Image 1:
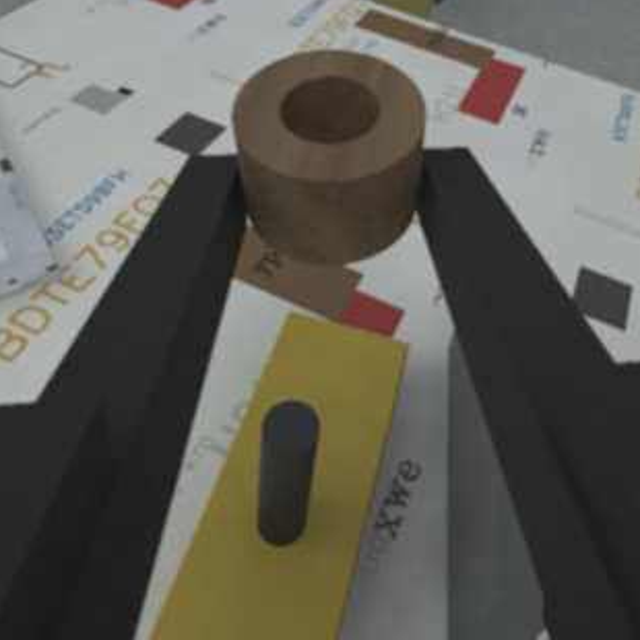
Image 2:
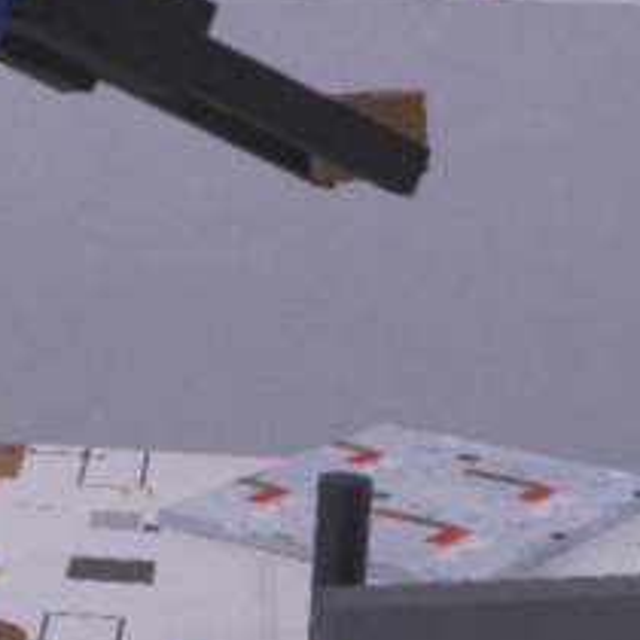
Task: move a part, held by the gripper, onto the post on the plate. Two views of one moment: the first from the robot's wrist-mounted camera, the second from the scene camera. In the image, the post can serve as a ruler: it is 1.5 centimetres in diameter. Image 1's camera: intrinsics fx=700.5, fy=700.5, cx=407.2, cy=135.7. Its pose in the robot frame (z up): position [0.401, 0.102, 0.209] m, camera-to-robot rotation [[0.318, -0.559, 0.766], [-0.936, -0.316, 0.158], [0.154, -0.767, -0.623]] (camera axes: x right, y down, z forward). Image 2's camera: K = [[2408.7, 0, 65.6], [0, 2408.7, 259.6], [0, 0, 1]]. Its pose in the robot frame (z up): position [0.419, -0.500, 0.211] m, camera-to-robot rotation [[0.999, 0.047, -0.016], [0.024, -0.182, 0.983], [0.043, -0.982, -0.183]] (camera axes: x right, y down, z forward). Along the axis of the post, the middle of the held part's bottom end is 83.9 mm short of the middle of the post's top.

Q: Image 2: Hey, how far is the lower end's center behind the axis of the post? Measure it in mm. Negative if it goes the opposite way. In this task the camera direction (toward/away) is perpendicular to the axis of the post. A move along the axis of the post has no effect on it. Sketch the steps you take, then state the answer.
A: Image 2: lower end at (370, 175), post at (345, 478)
Image 1: lower end at (332, 195), post at (290, 426)
Let g be the gap along the axis, d the offset away from image 2's camera, and s the offset to the right in image 2
s ≈ 1.2 mm
In image 2 it looks 80.0 mm out along the axis: 0.96 g + 0.26 d = 80.0
In image 1 it looks 3.4 mm across the axis (right is positive): -0.89 d + 0.45 s = 3.4
Solving: g = 84.2 mm, d = -3.2 mm
So: -3.2
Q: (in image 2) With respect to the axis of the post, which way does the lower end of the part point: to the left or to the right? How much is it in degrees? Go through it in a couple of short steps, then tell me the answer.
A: Lower end at (370, 175)
20 mm back along its center line: (365, 100)
If it were straight, that would be at (375, 100)
The difference has a component of 9.7 px to the left
At about 3.83 px/mm, that's 9.7 / 3.83 = 2.5 mm
Its rear end leans asin(2.5 / 20) = 7° that way, so its lower end points to the right
So: Right, 7°
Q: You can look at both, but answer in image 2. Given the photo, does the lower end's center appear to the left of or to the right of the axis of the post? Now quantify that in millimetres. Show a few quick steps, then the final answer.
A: Lower end at (370, 175), post at (345, 478)
Gap along the axis ≈ 83.9 mm
Pushed straight on, it lands at (349, 482)
Its miss has a component of 4.4 px to the right
Scale that way ≈ 3.72 px/mm
Offset = 4.4 / 3.72 = 1.2 mm
So: Right, 1.2 mm
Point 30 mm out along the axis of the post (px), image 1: (297, 360)
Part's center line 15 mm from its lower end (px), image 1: (331, 136)
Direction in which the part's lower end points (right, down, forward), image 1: [-0.06, 0.71, 0.70]
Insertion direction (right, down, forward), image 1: [-0.15, 0.77, 0.62]
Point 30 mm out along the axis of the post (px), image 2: (352, 371)
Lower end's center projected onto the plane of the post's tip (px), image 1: (304, 429)
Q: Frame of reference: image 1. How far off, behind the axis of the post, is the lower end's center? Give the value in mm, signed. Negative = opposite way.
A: -0.4
